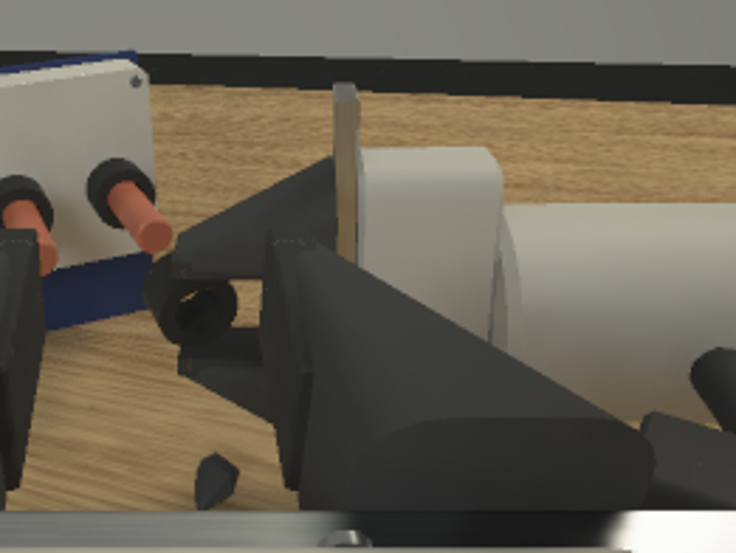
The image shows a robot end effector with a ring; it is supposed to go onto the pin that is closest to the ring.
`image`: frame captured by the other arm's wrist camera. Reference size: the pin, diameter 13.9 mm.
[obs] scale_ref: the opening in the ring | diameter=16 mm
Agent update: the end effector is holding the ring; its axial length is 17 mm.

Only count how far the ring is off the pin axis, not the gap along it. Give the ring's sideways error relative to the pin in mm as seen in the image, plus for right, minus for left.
-3.5 mm
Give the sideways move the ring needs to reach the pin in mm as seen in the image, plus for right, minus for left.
+3.5 mm
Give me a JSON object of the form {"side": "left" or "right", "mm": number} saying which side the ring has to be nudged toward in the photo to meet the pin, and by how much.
{"side": "right", "mm": 3.5}
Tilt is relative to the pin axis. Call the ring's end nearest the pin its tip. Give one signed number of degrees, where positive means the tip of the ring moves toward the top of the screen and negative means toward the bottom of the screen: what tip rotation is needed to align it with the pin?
-8.1
